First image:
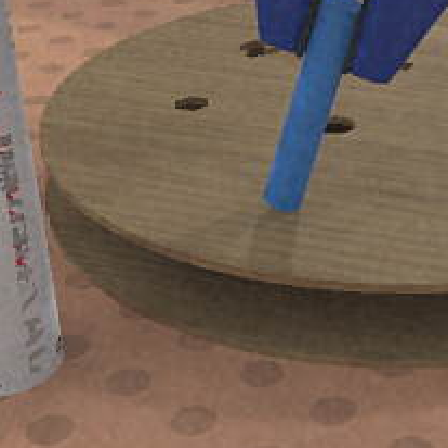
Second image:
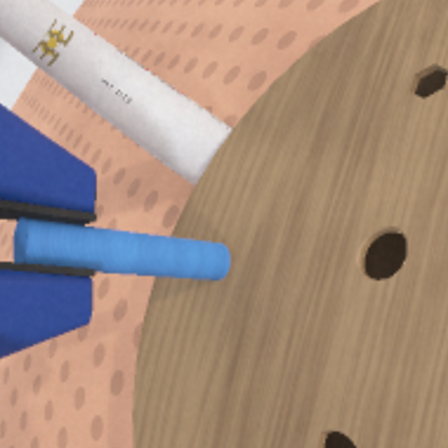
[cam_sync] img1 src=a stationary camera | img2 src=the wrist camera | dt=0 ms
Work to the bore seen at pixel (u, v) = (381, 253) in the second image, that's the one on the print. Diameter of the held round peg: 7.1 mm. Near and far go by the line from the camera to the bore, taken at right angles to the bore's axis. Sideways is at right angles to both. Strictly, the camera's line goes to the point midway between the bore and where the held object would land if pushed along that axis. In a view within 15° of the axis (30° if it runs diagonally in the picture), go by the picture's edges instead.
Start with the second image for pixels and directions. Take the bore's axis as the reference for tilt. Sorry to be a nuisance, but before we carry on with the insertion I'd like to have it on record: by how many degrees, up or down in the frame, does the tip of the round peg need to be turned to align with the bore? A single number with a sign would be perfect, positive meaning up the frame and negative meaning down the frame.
-16°
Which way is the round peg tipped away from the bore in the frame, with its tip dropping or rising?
rising
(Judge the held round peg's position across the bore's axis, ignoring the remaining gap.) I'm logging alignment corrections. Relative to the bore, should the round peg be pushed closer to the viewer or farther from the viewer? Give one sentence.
It should be pushed closer to the viewer.
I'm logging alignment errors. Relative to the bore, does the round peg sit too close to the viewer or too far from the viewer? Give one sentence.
It sits too far from the viewer.
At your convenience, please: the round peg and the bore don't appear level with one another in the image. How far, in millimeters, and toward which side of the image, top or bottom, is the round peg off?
Toward the bottom, 15.4 mm
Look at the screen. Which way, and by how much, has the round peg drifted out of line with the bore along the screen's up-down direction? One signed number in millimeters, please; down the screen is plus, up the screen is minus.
+15.4 mm
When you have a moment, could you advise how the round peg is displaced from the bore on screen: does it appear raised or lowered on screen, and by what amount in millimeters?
Lowered, 15.4 mm
